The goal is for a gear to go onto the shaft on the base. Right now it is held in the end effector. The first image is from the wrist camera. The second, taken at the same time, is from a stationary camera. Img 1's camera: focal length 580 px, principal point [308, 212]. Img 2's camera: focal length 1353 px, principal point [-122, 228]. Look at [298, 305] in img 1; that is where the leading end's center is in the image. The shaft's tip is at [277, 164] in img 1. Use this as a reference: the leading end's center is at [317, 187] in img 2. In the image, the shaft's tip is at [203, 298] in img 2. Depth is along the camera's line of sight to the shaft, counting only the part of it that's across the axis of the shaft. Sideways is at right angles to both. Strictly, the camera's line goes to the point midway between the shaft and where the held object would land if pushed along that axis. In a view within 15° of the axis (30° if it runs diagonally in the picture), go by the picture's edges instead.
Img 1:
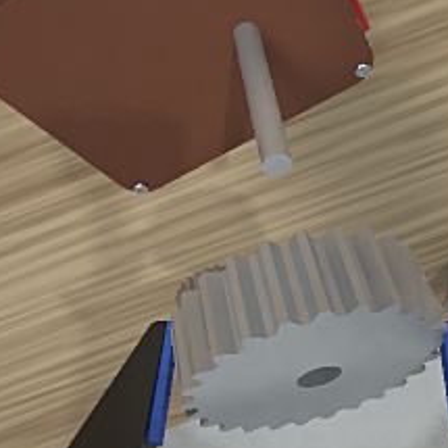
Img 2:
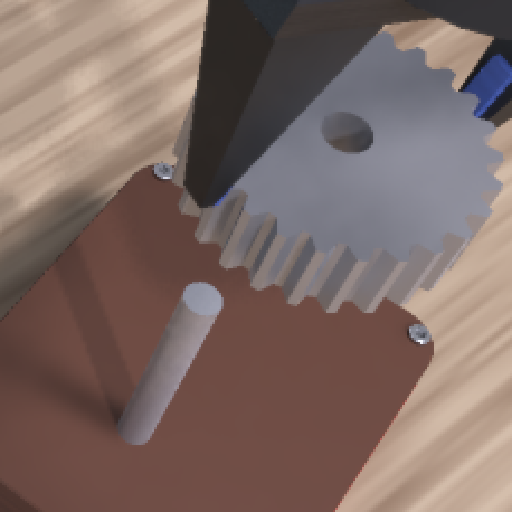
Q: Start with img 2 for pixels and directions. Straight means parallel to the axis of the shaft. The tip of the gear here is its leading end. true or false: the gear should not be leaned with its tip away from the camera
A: true
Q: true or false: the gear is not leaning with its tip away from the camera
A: false
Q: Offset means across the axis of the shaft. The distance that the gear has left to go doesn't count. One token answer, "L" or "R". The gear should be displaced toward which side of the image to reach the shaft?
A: L
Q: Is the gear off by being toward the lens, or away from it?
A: Toward the lens, 1.7 mm.
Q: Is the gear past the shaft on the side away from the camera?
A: No
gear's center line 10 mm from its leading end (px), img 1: [312, 353]
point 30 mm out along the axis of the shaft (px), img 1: [301, 269]
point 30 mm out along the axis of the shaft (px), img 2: [253, 203]
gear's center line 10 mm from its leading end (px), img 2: [337, 150]
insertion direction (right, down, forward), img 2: [-0.09, 0.59, 0.81]
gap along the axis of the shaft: 42.2 mm
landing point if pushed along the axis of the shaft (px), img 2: [237, 325]
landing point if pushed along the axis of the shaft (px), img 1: [263, 145]
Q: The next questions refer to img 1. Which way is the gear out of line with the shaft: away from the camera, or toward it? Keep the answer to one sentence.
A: It is out of line toward the camera.
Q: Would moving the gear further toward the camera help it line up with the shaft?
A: No
